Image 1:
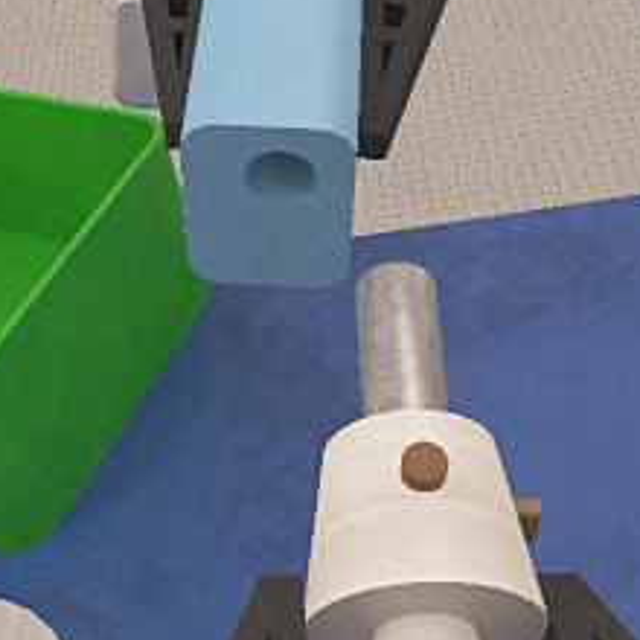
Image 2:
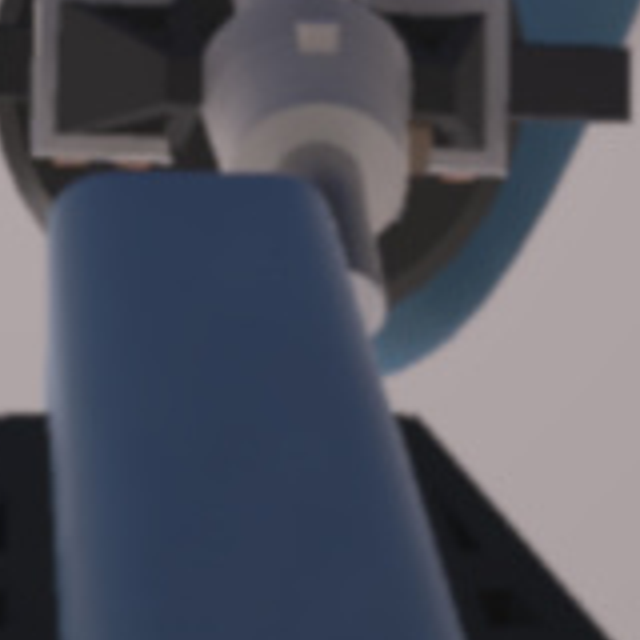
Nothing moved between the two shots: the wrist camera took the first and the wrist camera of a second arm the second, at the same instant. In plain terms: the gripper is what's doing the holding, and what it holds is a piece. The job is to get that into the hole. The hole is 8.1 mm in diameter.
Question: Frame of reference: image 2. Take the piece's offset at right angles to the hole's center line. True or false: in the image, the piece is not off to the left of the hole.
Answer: True

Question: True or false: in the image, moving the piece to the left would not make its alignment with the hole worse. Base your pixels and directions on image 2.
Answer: True

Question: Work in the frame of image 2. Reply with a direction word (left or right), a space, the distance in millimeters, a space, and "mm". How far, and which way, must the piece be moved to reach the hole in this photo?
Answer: left 11.3 mm

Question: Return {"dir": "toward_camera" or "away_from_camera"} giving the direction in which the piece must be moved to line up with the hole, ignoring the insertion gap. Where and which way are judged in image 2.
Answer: {"dir": "toward_camera"}

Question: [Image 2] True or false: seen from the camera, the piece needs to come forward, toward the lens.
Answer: True

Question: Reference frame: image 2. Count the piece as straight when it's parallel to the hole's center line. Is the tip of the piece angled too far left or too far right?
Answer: Too far left
